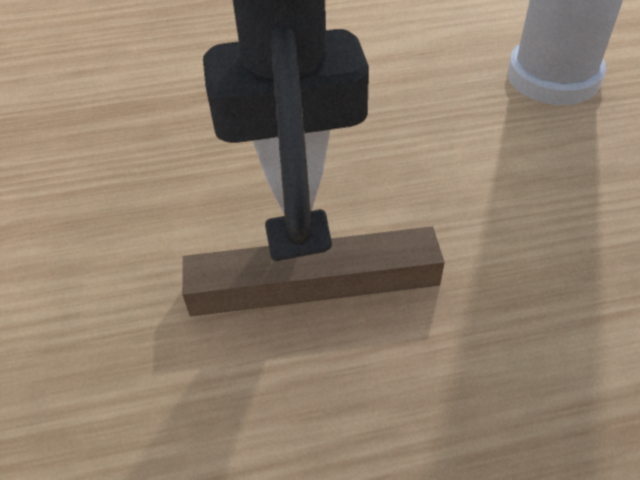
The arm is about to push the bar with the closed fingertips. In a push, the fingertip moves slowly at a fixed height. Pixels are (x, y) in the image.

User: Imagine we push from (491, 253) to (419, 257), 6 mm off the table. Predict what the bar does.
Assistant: It slides along with almost no turn.
